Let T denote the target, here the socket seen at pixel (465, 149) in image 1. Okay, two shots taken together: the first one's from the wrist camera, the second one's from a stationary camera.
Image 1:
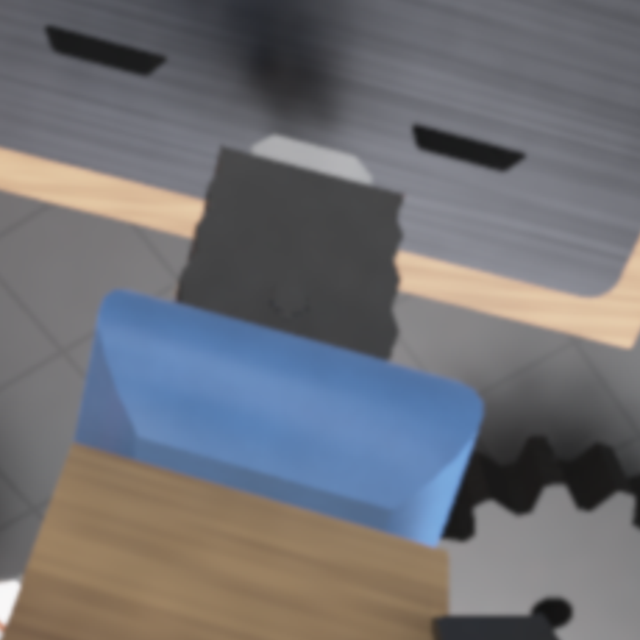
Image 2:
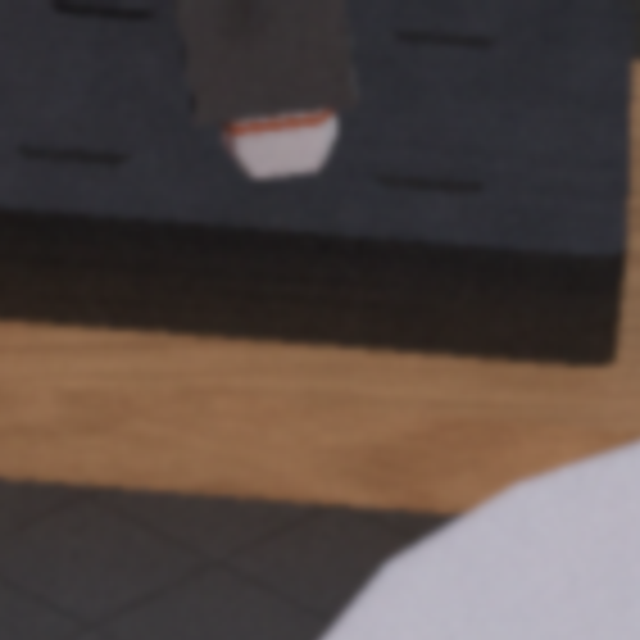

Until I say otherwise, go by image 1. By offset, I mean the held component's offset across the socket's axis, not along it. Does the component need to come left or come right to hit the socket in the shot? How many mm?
Right, 13.6 mm

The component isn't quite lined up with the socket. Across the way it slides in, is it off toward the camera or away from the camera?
toward

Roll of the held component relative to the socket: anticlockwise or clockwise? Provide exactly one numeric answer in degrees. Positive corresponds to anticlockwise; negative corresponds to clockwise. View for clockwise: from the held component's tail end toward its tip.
5.8

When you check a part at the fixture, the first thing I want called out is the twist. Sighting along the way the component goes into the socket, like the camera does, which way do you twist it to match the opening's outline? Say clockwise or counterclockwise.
clockwise

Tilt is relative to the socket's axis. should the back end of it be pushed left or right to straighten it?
right

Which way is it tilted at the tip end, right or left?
right
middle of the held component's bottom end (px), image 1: (312,152)
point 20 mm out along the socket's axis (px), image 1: (520,281)
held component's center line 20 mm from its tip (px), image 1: (287,293)
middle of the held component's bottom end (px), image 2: (284,170)
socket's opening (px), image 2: (430,184)
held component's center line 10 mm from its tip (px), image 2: (271,78)
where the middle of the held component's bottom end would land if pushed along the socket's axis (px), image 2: (283,188)
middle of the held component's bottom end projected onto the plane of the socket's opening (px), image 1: (310,141)

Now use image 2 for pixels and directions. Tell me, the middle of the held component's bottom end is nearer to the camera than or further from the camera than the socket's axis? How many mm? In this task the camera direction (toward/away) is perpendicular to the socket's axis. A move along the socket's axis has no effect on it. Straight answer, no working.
nearer, 3.0 mm

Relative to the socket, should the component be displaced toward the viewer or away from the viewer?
Away from the viewer

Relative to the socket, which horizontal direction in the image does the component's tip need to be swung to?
Left

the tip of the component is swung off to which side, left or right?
right
